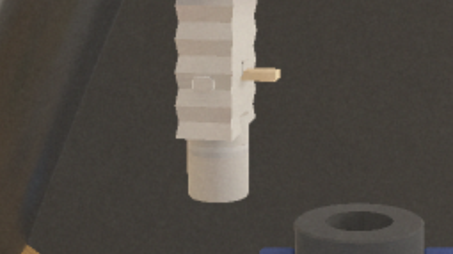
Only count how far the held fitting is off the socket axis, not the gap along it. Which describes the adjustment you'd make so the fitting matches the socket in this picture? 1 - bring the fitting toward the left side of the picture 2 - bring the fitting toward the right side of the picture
2

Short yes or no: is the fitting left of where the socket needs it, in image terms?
Yes

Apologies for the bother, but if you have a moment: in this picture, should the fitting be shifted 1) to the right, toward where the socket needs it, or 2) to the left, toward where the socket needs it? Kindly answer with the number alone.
1

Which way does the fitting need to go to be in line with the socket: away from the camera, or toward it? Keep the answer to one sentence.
It needs to go toward the camera.

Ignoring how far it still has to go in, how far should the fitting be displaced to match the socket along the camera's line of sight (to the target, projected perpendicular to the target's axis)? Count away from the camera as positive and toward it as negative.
-16.5 mm

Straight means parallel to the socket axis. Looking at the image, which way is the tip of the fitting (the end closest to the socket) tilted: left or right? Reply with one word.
left

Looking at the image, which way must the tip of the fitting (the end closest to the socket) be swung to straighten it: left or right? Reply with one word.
right
